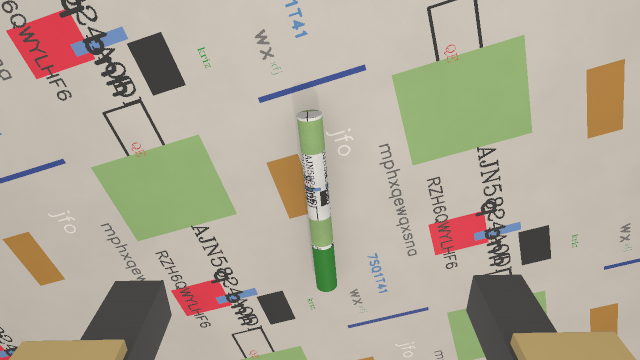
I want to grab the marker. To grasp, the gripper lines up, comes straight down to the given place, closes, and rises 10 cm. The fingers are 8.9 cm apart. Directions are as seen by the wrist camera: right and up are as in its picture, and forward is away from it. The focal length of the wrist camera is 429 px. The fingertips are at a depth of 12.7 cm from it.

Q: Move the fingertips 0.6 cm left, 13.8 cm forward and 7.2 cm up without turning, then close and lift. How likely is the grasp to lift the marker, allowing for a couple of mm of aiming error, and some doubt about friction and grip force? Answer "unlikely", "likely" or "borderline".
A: borderline
